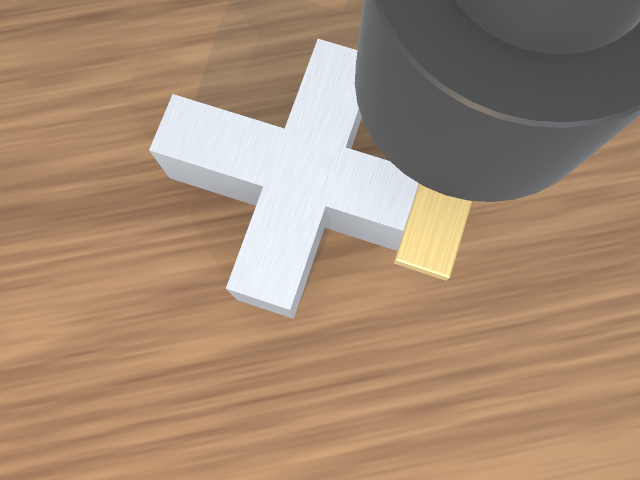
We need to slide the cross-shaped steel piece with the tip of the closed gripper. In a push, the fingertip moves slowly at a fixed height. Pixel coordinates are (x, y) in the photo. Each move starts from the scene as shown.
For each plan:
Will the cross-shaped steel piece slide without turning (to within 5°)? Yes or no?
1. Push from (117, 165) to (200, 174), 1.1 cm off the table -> Yes
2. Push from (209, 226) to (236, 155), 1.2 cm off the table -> No
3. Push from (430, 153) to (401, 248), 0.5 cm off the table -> No
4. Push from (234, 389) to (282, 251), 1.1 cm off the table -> Yes
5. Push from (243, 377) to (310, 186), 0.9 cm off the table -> Yes
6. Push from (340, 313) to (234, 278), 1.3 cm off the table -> No
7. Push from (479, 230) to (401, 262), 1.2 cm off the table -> No
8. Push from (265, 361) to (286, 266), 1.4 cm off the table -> Yes
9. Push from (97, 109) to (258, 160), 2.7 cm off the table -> Yes
